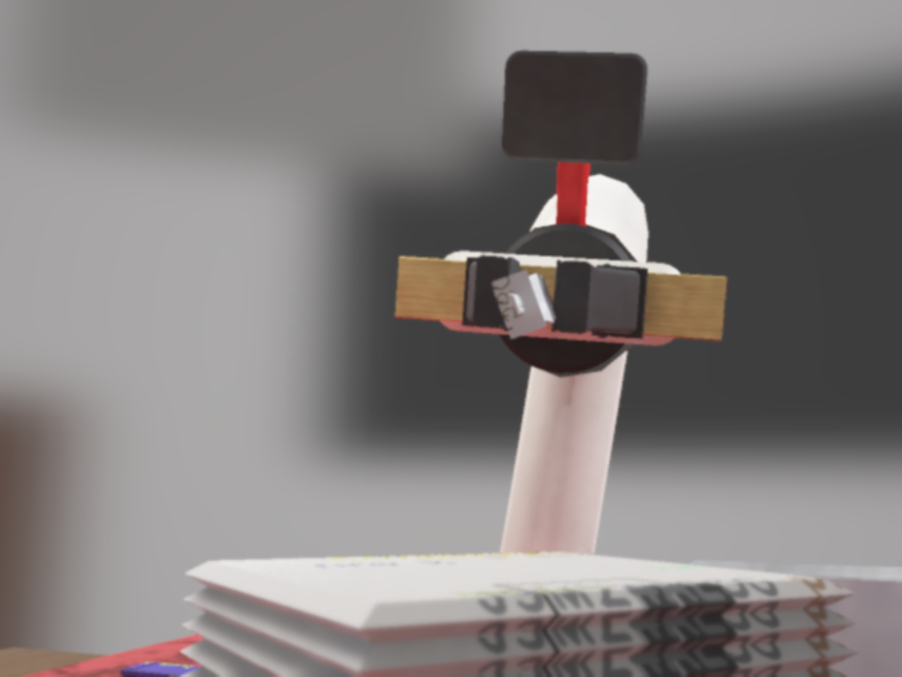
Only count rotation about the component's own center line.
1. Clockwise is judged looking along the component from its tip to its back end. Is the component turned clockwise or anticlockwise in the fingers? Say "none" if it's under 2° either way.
anticlockwise
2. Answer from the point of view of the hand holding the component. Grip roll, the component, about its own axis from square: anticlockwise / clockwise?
clockwise
